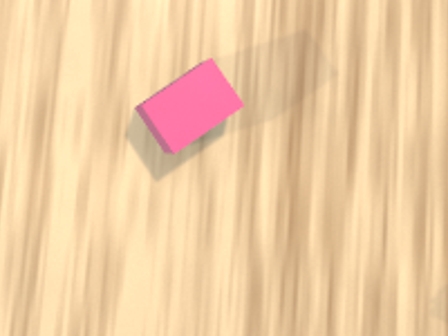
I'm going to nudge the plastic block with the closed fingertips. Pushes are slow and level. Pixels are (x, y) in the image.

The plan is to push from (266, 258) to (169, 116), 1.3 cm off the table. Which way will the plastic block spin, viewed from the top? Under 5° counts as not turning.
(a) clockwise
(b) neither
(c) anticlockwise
a
